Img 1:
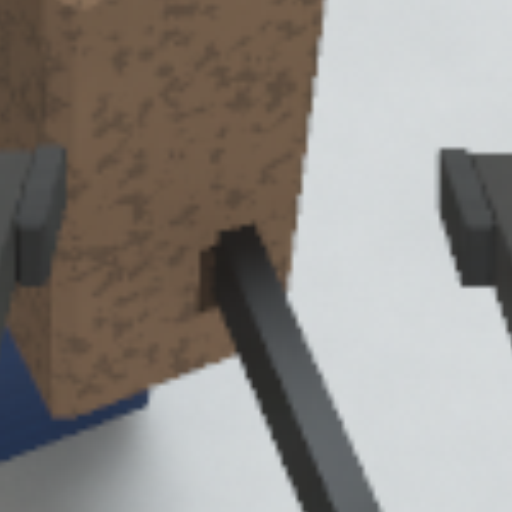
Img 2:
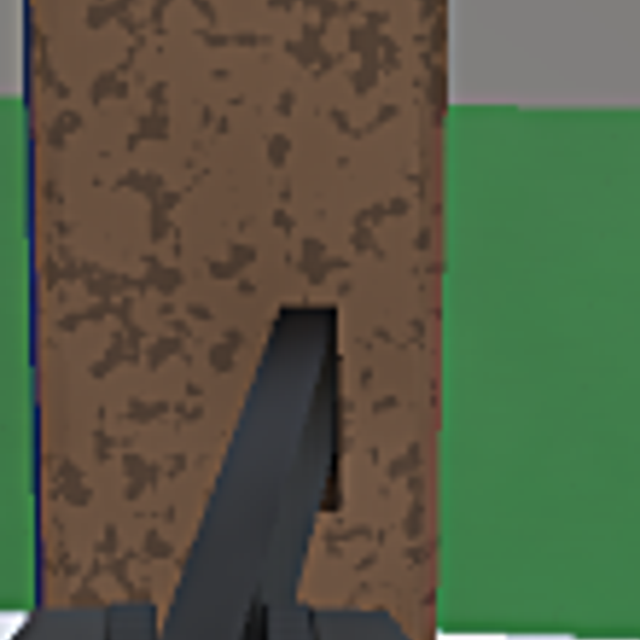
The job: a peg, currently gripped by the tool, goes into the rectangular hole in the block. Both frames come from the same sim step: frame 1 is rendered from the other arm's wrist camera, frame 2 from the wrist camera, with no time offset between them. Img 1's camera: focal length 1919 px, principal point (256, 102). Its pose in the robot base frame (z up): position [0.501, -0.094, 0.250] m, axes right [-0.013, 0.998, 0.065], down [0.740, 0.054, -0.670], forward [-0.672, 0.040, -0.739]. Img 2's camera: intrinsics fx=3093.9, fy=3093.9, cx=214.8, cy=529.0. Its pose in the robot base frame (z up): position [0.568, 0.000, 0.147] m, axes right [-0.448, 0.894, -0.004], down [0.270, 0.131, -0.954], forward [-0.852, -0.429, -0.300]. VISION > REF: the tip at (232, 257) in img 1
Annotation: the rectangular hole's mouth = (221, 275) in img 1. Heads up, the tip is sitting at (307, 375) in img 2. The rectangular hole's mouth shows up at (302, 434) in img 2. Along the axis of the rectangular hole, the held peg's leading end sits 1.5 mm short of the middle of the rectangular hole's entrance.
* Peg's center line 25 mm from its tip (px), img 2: (275, 482)
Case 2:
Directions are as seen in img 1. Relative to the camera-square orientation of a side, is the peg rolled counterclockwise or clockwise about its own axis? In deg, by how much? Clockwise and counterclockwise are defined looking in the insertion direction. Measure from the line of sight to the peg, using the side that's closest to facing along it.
18° clockwise
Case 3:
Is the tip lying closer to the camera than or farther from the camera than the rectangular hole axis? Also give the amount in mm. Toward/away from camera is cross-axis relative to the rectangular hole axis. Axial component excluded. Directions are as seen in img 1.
4.3 mm closer
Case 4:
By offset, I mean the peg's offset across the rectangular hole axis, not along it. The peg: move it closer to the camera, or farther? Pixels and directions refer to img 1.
Farther
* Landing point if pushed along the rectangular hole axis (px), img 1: (226, 247)
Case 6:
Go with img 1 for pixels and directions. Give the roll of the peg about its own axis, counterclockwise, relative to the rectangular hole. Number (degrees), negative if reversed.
-1
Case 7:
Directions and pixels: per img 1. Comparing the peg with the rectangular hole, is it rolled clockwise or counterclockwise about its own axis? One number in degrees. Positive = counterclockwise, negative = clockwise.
-1
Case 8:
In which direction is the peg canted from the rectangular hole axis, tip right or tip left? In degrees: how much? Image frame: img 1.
7° right
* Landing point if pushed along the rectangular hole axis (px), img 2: (306, 370)
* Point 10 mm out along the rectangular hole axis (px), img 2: (309, 474)
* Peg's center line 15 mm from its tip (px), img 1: (282, 374)
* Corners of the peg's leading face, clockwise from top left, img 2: (280, 304), (338, 306), (335, 445), (277, 443)
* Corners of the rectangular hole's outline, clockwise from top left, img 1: (201, 250), (247, 233), (241, 298), (196, 315)
